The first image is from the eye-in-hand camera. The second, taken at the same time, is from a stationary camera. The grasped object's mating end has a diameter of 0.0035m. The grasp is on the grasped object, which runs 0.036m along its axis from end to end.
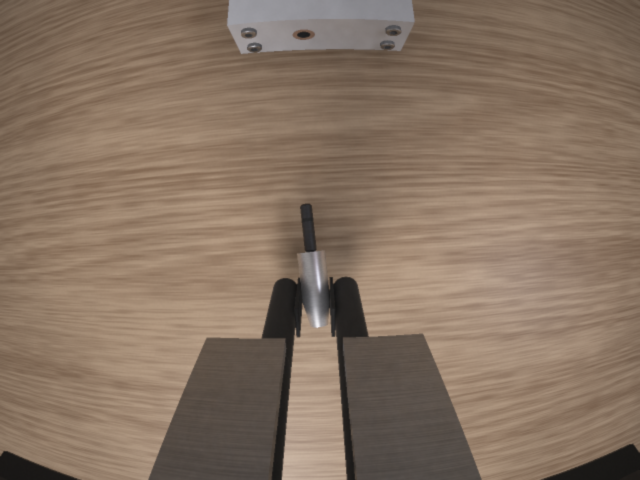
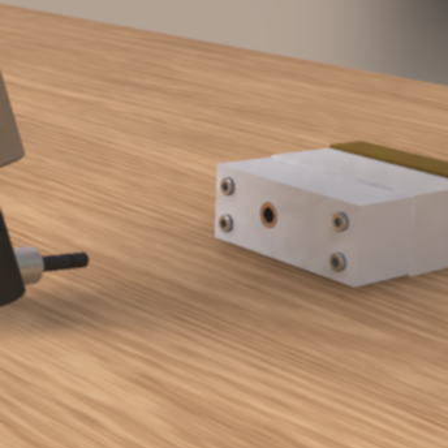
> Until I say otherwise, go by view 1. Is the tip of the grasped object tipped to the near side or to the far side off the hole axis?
far side
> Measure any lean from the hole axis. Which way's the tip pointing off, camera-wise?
Away from the camera.
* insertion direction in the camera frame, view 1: [-0.02, -1.00, -0.07]
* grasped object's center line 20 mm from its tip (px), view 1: (313, 272)
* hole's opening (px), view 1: (303, 34)
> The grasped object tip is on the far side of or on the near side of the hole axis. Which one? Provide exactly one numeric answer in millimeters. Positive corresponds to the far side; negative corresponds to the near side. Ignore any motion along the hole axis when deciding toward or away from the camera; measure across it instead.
+3.4
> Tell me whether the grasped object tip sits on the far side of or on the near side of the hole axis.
far side
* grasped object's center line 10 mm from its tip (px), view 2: (47, 263)
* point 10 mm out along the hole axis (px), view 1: (304, 62)
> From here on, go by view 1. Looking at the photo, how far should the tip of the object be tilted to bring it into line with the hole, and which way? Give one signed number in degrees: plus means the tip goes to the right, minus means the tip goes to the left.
5°
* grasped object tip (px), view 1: (305, 204)
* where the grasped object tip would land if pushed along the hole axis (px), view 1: (303, 39)
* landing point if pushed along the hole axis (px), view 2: (267, 227)
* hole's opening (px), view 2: (268, 215)
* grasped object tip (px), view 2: (85, 259)
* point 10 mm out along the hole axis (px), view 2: (237, 220)
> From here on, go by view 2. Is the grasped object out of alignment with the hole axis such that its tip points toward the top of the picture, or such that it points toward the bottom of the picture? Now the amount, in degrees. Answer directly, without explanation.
3° down
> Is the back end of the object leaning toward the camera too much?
Yes
